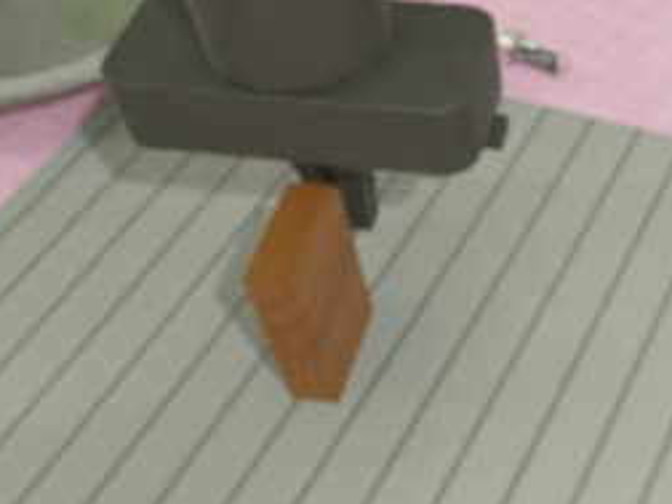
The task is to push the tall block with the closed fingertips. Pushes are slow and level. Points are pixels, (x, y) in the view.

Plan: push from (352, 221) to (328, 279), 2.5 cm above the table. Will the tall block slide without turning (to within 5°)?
Yes
